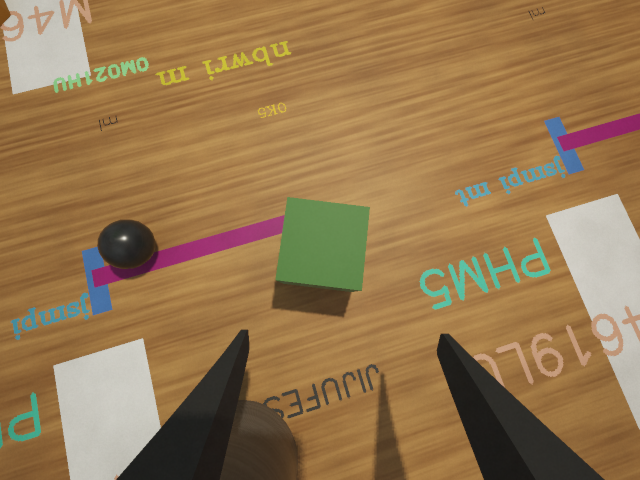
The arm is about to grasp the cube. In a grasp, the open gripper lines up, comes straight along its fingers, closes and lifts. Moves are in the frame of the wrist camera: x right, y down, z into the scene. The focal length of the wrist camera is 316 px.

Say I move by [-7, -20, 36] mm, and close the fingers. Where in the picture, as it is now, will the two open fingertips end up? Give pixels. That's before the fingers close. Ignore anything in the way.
[251, 276] and [398, 280]

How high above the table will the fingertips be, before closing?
47 mm

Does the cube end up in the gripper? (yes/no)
no

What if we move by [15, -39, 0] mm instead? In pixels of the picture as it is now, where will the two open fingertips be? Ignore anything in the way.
[286, 237] and [475, 242]

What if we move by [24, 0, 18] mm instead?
[312, 325] and [477, 329]

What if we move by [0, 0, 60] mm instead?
[272, 305] and [399, 308]

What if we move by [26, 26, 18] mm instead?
[316, 383] and [481, 386]
